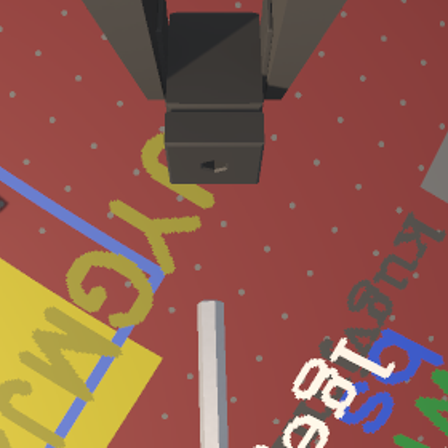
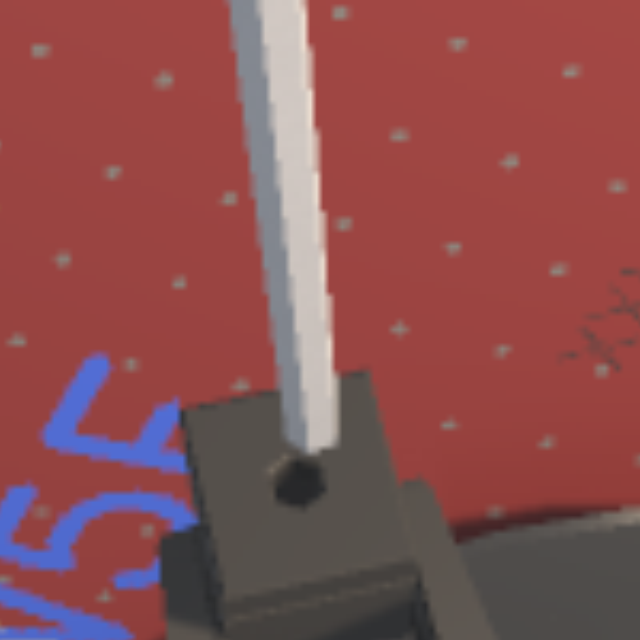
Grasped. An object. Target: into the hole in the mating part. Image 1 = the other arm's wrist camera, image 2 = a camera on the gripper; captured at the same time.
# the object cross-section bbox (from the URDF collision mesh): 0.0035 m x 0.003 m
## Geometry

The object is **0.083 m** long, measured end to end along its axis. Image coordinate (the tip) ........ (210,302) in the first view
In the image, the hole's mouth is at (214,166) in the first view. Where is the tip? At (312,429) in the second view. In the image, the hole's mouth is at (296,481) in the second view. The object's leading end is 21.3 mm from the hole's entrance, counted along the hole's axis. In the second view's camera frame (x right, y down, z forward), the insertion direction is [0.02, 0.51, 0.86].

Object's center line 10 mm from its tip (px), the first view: (212,376)
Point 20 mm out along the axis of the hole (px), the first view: (214,298)
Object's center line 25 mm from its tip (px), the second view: (296,282)
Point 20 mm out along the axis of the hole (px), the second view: (292,386)
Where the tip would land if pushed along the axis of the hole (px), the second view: (314,526)
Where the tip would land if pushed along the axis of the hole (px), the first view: (210,156)

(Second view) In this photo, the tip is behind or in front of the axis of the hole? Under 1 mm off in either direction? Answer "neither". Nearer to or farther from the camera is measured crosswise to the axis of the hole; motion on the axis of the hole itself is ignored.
In front

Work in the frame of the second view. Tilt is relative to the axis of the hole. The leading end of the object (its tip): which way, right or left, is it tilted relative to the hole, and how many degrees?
Right, 1.5°

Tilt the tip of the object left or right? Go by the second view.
Left

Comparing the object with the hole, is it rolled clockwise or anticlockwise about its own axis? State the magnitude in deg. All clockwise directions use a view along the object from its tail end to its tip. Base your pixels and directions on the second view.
Hard to tell from this view: somewhere between 33.0° clockwise and 1.0° clockwise. I'd look again from closer, or from another side.

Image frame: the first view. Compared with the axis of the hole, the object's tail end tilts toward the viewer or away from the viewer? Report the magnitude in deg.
0.2° away
